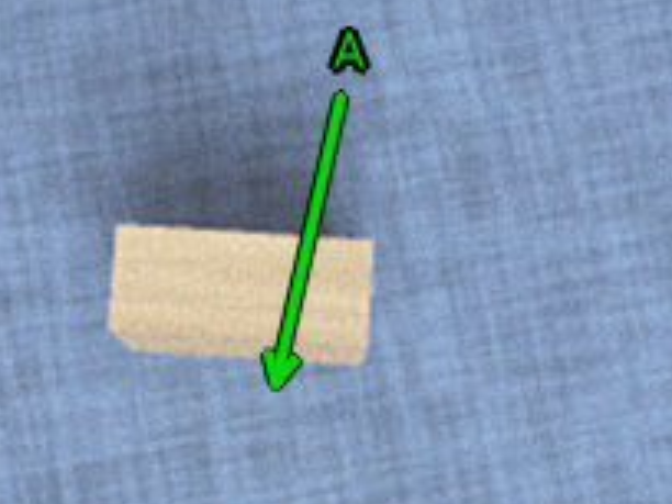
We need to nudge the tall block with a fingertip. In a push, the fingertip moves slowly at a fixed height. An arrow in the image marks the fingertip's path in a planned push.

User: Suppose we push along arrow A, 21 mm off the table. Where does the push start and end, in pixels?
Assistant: From (340, 96) to (275, 382)

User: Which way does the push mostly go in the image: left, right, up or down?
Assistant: down

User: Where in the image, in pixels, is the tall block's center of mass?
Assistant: (246, 299)

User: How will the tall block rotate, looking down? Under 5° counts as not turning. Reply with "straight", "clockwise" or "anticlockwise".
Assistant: clockwise
